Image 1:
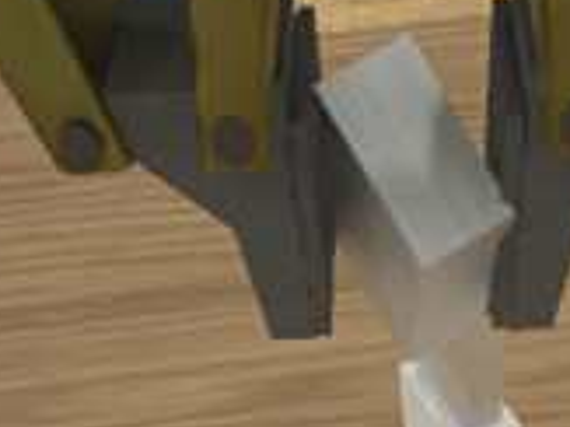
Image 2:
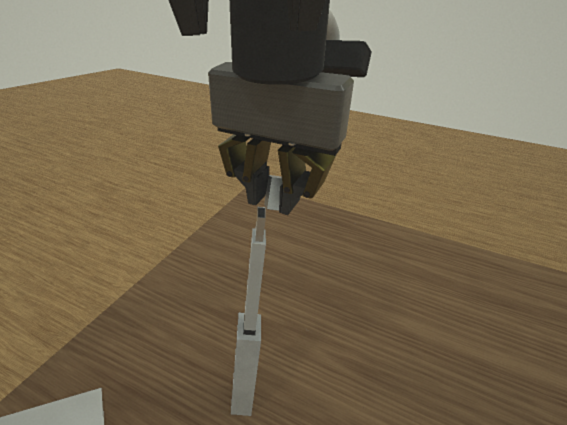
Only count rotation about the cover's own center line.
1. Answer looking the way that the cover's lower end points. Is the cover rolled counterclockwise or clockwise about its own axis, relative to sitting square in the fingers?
Counterclockwise
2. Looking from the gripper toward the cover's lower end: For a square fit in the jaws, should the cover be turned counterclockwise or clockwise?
Clockwise
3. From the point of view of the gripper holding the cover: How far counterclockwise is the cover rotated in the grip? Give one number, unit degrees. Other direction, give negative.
30
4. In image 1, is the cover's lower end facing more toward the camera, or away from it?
Away
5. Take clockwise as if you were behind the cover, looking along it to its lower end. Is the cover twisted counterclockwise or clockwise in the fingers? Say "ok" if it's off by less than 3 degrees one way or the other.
Counterclockwise
